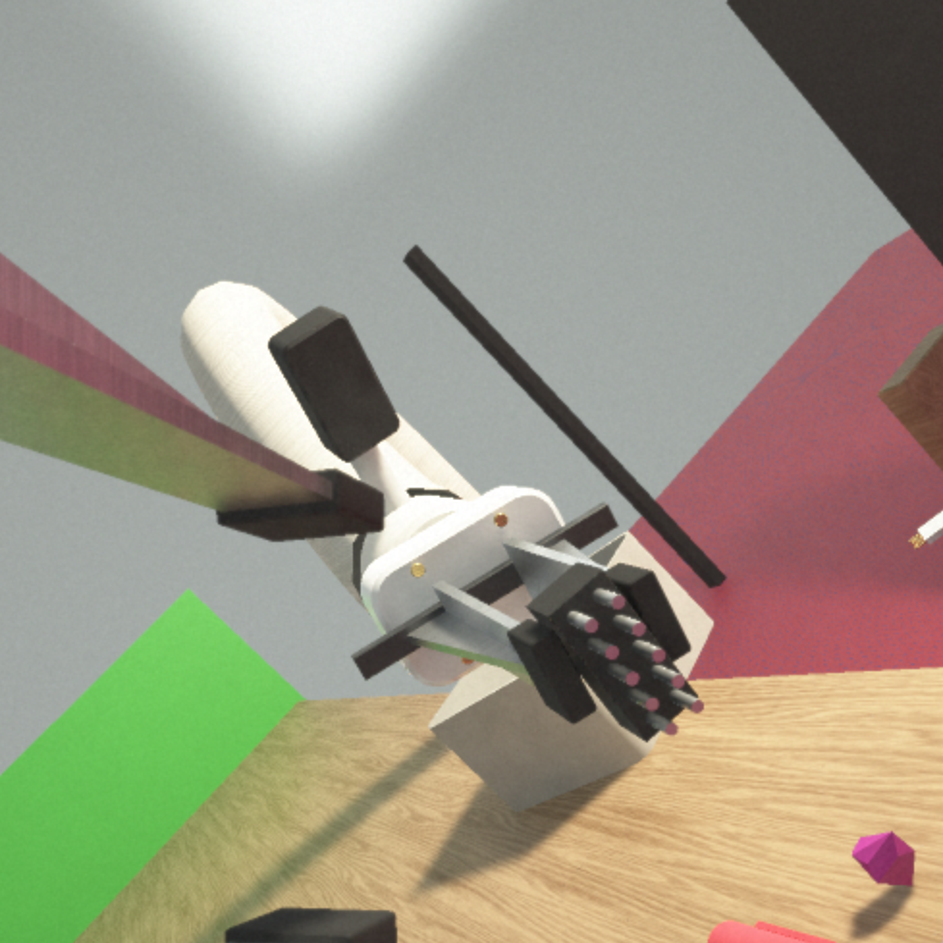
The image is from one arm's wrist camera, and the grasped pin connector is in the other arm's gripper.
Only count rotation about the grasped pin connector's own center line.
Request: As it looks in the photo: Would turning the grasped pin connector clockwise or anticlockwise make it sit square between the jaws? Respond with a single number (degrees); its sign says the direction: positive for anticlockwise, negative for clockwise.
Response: -9.6
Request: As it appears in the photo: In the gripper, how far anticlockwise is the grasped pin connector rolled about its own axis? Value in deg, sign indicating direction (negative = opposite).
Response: 9.6
